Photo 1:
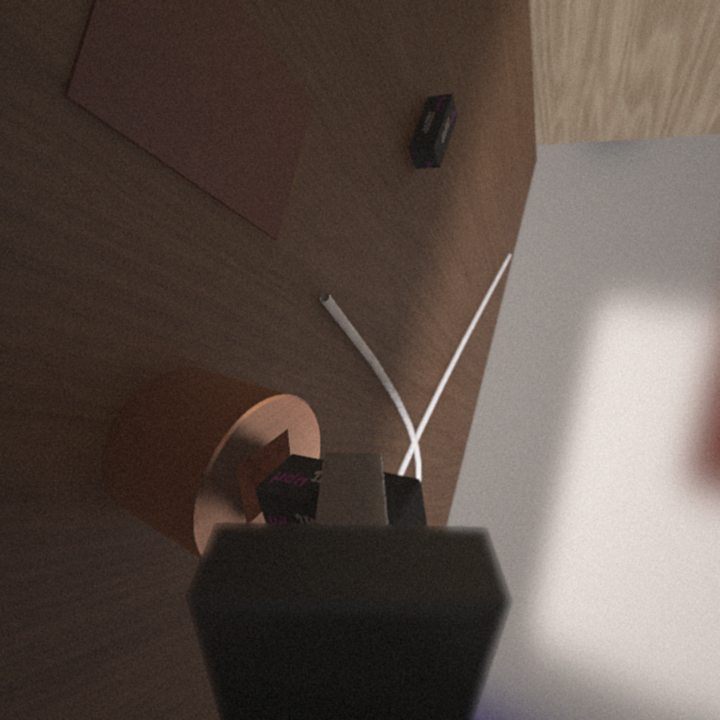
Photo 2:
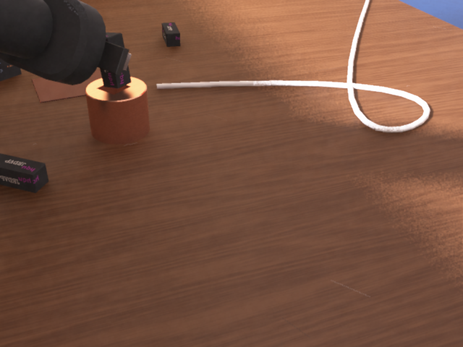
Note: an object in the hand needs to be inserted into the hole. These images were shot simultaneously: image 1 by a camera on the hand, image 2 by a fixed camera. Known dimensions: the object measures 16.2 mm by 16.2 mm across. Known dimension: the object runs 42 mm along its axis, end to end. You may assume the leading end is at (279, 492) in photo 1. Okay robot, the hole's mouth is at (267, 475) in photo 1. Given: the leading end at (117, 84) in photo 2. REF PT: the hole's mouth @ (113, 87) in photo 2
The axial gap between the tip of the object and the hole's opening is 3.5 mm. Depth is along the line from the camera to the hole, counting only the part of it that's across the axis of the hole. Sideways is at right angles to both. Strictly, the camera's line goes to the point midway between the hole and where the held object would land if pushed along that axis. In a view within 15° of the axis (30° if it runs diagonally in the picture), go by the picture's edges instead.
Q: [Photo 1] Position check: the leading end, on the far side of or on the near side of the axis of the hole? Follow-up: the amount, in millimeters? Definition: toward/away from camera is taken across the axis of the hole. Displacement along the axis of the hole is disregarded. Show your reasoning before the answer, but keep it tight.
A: Photo 1: leading end at (279, 492), hole at (267, 475)
Photo 2: leading end at (117, 84), hole at (113, 87)
Let g be the gap along the axis, d the offset away from photo 1's camera, and s the offset downward in photo 1
s ≈ 2.9 mm
In photo 1 it looks 5.1 mm out along the axis: 0.82 g + 0.58 d - 0.01 s = 5.1
In photo 2 it looks 3.5 mm across the axis (right is positive): 0.99 d - 0.13 s = 3.5
Solving: g = 3.5 mm, d = 3.9 mm
So: far side, 3.9 mm

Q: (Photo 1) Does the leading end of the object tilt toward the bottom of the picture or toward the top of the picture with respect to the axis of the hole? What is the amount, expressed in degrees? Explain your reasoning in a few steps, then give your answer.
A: Leading end at (279, 492)
30 mm back along its center line: (370, 517)
If it were straight, that would be at (370, 534)
The difference has a component of 15.0 px toward the top of the picture
At about 4.27 px/mm, that's 15.0 / 4.27 = 3.5 mm
Its back end leans asin(3.5 / 30) = 7° that way, so its leading end points toward the bottom of the picture
So: down, 7°

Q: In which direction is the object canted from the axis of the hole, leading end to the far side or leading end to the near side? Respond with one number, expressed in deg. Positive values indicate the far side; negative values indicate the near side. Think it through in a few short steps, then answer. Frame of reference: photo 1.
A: If it were straight, the object would be seen about 57° from end-on
It's seen about 51° from end-on
Its back end leans 57 - 51 = 6° to the near side, so its leading end points to the far side
So: 6
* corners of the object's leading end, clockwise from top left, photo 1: (254, 488), (289, 456), (301, 496), (268, 531)
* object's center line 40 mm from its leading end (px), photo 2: (107, 36)
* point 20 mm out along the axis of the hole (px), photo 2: (111, 64)
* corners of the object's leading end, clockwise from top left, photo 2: (105, 86), (117, 81), (130, 82), (118, 88)
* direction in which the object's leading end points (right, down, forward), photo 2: [0.10, 0.88, 0.46]
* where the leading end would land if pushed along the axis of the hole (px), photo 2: (118, 88)
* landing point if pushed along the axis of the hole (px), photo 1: (270, 488)

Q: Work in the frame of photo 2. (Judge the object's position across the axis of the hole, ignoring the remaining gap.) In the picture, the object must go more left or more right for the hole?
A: More left

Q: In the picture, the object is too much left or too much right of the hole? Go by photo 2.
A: Too much right

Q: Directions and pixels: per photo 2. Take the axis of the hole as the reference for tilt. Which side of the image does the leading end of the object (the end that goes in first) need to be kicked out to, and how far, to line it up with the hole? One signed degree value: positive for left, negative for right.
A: 6°

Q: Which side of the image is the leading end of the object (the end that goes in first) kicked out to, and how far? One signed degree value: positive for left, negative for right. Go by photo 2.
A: -6°
